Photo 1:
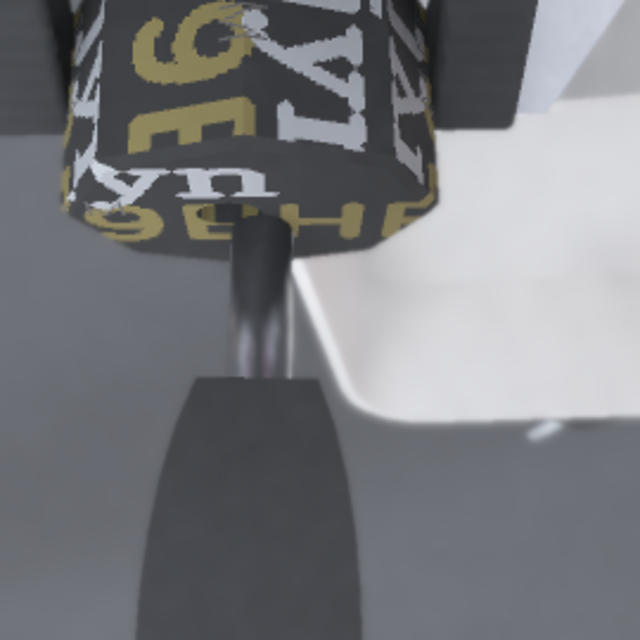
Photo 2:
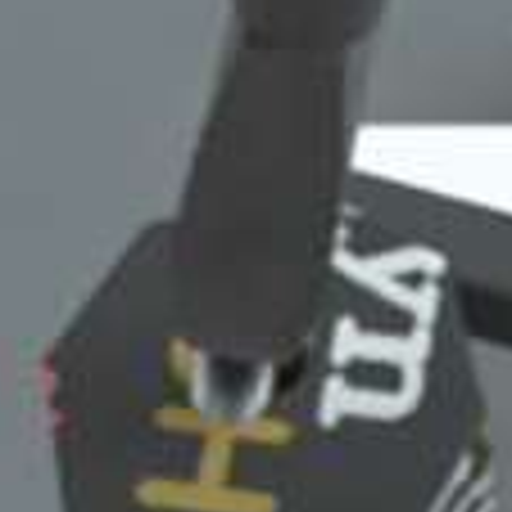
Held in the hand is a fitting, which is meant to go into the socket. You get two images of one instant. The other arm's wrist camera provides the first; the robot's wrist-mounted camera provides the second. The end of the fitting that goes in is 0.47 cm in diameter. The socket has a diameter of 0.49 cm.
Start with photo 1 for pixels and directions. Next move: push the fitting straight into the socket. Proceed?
Not yet. Tilt the fitting's tail end 11 deg farther from the camera, pivoting on its tip. Move the fitting 2.5 mm left and 1.9 mm closer to the camera. Then guide it straight in.
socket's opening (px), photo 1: (229, 213)
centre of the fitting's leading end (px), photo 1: (262, 229)
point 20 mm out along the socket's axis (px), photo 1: (226, 500)
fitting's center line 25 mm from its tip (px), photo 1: (252, 580)
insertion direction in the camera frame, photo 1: [-0.01, -0.91, 0.42]
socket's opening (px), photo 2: (270, 359)
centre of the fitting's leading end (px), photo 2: (229, 388)
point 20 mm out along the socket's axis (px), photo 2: (238, 196)
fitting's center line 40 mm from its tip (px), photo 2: (299, 32)
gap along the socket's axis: 0.6 mm
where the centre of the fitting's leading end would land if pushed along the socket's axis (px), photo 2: (230, 392)
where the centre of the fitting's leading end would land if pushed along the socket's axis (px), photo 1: (262, 222)
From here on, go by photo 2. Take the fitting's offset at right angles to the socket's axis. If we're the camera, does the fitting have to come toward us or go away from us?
away from us
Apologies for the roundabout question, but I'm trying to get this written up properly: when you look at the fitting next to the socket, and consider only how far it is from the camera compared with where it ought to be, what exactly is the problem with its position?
It's too close to the camera
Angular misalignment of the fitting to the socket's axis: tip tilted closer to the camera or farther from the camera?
farther
